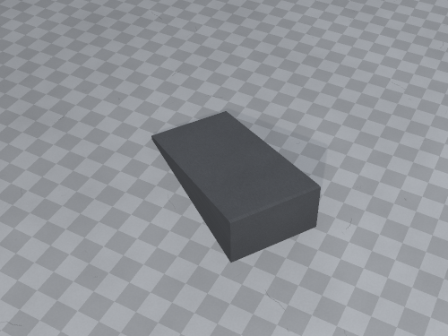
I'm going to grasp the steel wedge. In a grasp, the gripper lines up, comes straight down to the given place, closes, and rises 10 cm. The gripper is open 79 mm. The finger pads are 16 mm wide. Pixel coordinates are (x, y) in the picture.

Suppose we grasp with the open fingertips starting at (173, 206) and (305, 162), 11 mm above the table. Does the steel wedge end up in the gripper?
Yes
